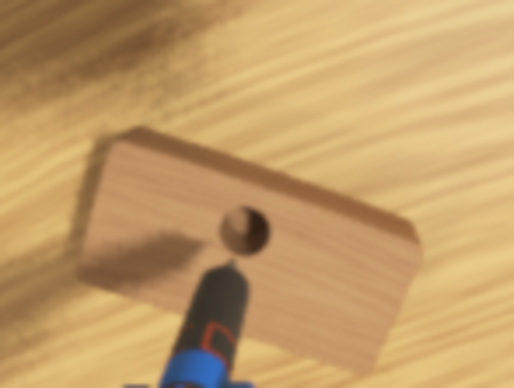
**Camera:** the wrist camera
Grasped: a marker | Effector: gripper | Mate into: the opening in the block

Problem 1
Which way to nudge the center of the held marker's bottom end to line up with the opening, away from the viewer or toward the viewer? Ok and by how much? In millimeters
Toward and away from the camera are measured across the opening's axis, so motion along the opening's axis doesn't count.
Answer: 0.9 mm toward
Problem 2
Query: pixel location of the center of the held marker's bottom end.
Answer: [233, 259]
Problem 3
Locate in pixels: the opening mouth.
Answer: [245, 231]
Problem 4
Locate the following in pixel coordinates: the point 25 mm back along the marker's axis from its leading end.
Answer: [224, 287]
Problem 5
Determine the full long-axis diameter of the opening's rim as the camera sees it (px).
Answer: 52
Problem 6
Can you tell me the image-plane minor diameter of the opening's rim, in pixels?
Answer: 50
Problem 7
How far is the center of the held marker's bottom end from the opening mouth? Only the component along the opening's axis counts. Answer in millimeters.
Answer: Can't tell exactly at this size: roughly 20 to 50 mm. A closer look would settle it.
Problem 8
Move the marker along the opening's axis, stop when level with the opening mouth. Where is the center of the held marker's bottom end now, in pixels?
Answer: [241, 233]
